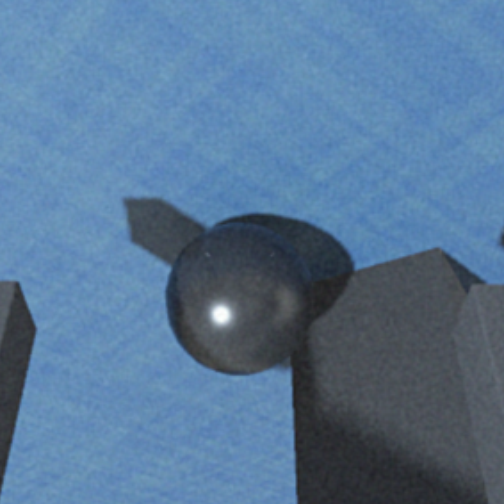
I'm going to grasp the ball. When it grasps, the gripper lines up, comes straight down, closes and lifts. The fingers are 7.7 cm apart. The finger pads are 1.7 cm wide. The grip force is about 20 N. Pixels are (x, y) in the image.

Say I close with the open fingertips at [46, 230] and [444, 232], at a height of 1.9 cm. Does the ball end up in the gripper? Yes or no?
No
